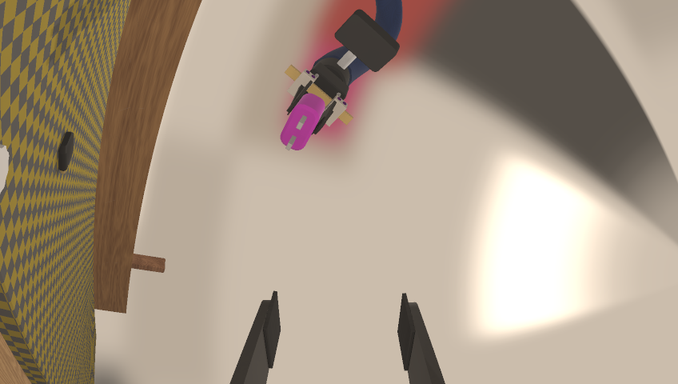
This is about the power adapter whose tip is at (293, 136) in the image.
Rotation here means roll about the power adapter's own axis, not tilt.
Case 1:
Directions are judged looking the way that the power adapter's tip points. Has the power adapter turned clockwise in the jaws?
Yes
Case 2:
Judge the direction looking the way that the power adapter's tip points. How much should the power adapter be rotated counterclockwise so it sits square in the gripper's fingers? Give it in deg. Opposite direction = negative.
13
